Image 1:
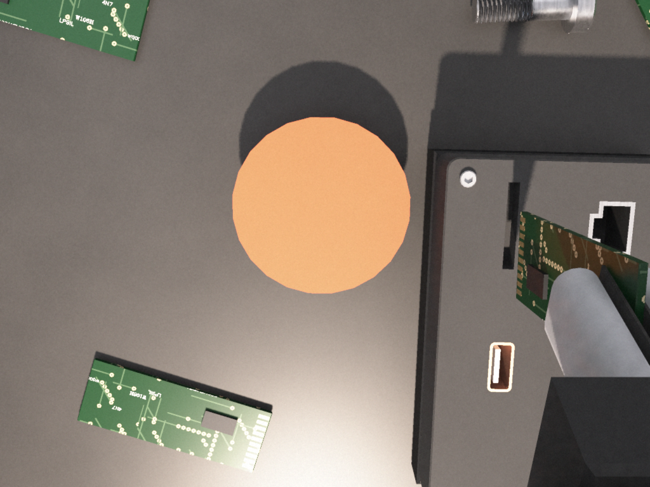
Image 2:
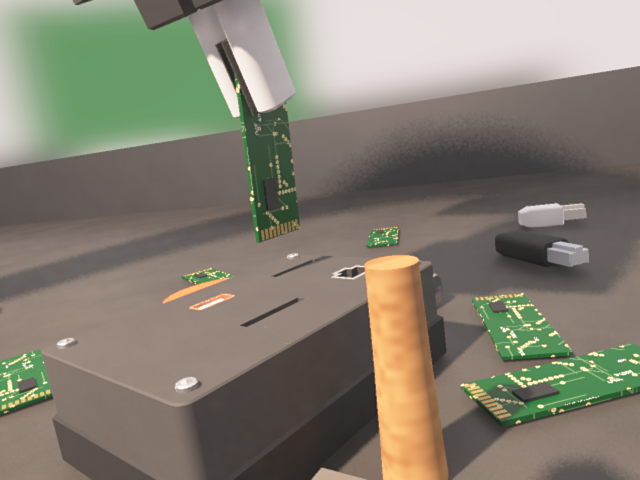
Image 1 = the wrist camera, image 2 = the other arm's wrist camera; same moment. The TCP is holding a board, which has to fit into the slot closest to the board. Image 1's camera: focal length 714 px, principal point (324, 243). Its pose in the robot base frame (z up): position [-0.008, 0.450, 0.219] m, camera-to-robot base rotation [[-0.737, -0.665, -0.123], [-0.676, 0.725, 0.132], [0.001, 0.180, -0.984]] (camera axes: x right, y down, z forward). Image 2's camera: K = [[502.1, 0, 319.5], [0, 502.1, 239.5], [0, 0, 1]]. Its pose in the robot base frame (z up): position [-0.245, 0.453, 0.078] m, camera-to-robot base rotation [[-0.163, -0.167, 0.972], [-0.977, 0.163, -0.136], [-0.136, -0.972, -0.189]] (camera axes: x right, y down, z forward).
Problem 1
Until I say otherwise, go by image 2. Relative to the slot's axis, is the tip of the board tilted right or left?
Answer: left
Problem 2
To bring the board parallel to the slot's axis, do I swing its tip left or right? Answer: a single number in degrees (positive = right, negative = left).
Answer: 2
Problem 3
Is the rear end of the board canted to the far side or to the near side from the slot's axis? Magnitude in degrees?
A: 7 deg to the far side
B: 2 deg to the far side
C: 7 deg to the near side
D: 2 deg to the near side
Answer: D
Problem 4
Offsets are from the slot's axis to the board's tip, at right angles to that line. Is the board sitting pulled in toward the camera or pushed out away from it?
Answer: Pulled in toward the camera, 3 mm.
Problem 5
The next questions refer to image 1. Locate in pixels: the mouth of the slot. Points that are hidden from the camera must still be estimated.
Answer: (511, 226)
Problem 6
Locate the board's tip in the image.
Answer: (521, 255)
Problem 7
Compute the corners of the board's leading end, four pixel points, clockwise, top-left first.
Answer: (520, 211), (526, 211), (522, 297), (515, 297)
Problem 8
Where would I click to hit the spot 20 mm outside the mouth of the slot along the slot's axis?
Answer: (533, 239)
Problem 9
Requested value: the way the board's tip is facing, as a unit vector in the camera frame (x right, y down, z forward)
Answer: [-0.05, -0.19, 0.98]
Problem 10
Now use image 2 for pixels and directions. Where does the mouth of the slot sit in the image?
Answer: (295, 267)
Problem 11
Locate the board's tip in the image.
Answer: (279, 235)
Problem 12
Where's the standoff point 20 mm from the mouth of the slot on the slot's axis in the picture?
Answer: (287, 214)
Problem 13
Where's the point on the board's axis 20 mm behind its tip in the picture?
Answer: (272, 180)
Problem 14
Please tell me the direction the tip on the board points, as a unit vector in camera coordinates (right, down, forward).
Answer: [0.10, 0.97, 0.23]
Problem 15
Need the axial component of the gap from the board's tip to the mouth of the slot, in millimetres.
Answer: 13 mm
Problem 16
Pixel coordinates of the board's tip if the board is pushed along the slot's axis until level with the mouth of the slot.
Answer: (284, 271)
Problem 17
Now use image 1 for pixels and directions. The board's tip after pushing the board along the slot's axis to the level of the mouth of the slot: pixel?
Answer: (507, 245)
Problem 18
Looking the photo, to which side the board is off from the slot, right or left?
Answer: Left
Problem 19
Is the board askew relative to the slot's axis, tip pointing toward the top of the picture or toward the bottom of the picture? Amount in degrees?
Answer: 0 deg
